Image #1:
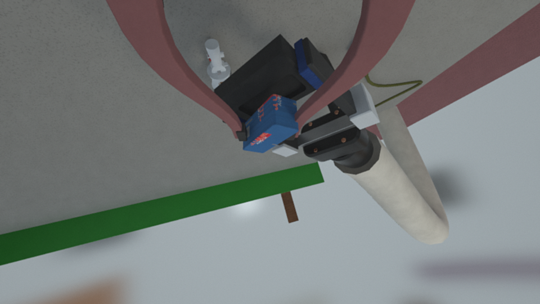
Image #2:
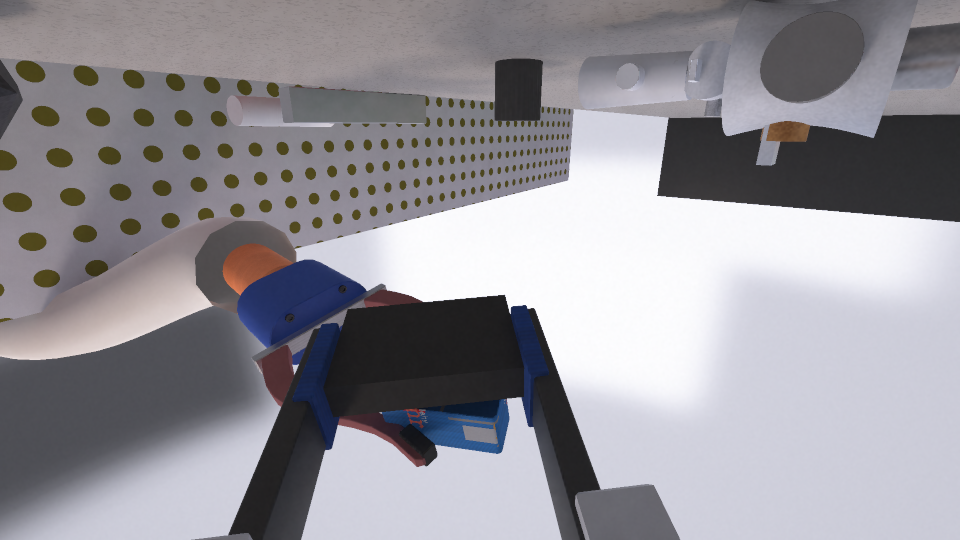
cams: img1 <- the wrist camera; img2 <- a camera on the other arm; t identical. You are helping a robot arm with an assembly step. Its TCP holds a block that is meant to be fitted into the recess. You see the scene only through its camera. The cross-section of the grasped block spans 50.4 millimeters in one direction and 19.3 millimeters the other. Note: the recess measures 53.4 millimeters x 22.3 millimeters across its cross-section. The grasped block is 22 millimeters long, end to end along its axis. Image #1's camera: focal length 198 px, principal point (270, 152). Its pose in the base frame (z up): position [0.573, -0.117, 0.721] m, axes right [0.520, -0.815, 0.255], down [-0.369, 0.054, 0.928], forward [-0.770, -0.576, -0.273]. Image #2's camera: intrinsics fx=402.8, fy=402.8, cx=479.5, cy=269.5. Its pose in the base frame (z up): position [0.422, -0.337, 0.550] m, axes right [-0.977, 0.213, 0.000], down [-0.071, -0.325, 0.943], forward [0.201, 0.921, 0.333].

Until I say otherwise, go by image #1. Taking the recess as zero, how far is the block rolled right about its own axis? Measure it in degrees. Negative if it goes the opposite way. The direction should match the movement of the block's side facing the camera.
-20
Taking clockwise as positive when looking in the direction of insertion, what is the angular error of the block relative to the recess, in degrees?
-20°
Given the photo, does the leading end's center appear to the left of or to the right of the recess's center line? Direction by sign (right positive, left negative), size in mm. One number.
-4
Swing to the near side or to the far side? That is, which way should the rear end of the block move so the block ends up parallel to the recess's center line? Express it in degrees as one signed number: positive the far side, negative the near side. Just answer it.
-4
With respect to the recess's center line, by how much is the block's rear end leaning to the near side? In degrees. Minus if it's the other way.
-4
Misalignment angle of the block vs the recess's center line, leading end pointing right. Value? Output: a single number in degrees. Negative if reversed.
3
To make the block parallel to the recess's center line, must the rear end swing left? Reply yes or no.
No
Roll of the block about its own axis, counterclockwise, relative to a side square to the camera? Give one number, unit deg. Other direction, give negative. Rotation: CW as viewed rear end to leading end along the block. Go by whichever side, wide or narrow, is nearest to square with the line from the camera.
-29
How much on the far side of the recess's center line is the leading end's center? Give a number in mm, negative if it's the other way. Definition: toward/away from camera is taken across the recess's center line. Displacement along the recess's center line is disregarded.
3
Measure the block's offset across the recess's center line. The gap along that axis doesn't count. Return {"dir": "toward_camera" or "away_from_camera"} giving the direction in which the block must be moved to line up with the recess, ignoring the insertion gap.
{"dir": "toward_camera"}
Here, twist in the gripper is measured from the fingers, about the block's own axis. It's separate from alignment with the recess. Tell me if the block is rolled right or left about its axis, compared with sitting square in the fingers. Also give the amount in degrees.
Right, 29 deg
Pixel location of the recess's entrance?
(270, 99)
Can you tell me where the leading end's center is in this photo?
(267, 114)
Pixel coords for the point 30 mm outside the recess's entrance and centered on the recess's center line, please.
(273, 133)
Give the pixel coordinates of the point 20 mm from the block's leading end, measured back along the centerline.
(267, 139)
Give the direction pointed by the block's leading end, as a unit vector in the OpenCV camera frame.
[-0.03, -0.95, 0.32]
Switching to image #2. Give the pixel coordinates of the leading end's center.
(441, 392)
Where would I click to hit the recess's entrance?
(426, 373)
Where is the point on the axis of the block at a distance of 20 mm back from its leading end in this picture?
(449, 424)
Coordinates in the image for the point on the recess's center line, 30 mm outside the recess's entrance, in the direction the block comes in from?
(434, 422)
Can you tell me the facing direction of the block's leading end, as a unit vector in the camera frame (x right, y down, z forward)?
[-0.13, -0.85, -0.51]
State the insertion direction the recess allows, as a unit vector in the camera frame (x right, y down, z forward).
[-0.04, -0.85, -0.52]
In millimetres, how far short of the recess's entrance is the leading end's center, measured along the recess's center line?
11 mm
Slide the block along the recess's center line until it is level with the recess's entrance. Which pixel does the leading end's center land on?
(438, 372)
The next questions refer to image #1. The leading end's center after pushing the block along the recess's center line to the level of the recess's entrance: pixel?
(266, 102)
